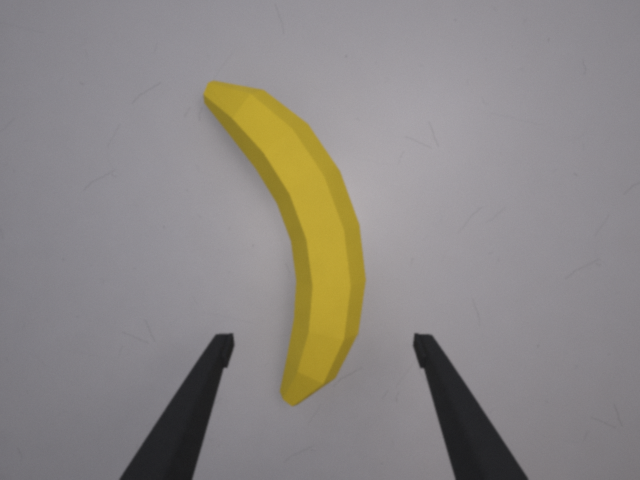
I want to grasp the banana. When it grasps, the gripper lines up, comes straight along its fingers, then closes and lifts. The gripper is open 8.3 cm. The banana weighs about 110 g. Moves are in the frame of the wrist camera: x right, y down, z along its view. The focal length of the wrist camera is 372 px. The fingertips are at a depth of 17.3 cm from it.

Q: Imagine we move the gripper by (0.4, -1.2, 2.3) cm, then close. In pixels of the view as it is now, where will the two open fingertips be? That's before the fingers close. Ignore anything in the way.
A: (251, 303) and (409, 304)

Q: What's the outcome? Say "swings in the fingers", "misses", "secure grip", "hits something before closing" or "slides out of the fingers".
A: secure grip

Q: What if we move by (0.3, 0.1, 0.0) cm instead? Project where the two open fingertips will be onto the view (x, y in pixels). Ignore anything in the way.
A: (239, 340) and (418, 340)

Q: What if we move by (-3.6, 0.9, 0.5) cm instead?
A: (162, 353) and (335, 354)

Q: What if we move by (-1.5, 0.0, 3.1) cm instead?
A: (219, 323) and (371, 323)
